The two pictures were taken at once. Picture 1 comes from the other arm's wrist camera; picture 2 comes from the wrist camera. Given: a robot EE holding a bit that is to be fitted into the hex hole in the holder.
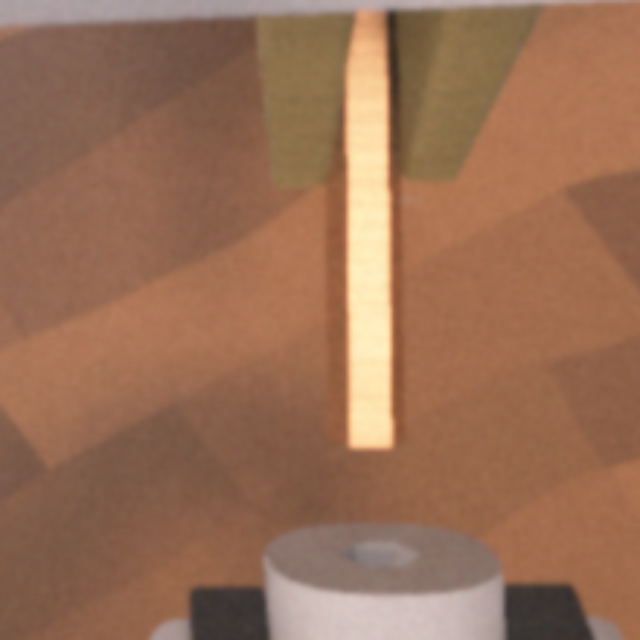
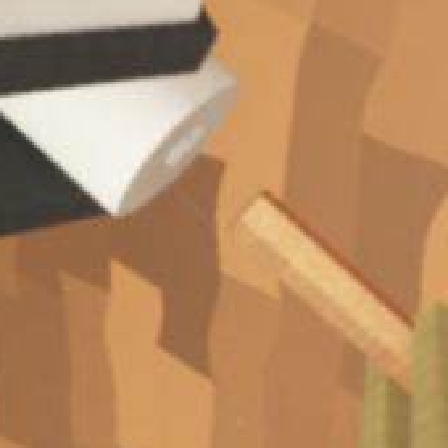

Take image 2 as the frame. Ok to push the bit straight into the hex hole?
Not yet. Swing the bit's tail end 4.1 degrees toward the camera, pivoting on its tip. Move the bit 1.1 mm away from the camera. Then guide it straight in.
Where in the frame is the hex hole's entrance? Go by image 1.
(379, 554)
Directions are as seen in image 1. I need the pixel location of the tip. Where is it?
(366, 444)
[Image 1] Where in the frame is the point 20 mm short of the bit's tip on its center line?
(363, 158)
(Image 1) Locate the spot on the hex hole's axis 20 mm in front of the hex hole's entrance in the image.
(370, 268)
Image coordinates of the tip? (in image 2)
(244, 208)
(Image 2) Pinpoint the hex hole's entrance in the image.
(181, 148)
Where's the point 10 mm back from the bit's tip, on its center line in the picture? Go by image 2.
(327, 282)
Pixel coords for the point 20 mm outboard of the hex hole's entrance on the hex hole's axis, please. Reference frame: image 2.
(343, 300)
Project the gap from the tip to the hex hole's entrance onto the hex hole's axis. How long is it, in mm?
7.8 mm
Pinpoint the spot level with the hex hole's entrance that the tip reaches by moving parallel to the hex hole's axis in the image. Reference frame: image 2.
(179, 147)
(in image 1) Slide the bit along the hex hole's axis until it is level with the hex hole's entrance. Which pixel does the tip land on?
(369, 558)
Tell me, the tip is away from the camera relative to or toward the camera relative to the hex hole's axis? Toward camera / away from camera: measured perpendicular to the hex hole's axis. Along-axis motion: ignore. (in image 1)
toward
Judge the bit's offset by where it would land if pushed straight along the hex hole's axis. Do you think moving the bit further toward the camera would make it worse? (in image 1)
Yes
